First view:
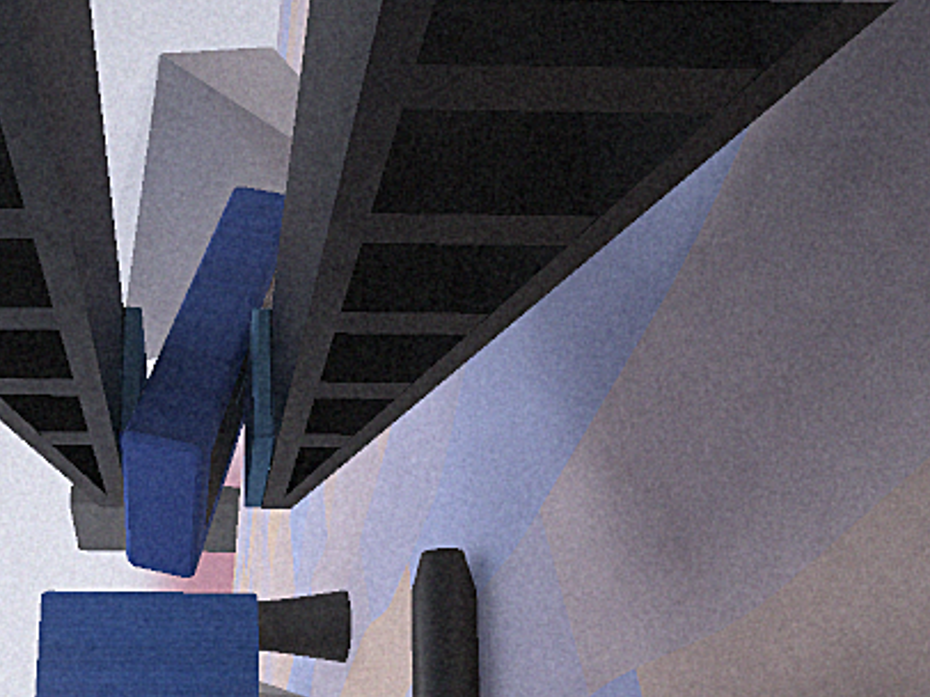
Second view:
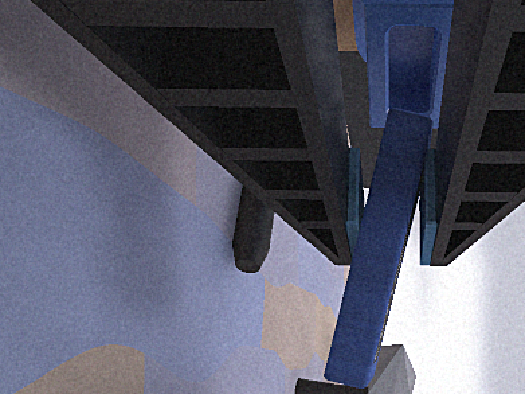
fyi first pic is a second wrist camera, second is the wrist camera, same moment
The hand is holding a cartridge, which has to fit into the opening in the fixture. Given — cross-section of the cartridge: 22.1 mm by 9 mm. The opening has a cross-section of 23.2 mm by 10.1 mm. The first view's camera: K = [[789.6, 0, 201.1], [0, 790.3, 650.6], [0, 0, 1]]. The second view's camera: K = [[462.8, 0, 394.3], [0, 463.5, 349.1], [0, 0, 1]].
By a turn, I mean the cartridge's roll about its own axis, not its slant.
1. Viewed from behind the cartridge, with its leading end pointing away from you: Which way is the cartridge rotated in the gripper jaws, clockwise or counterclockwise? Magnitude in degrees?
2.3° counterclockwise
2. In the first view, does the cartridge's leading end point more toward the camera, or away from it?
Toward
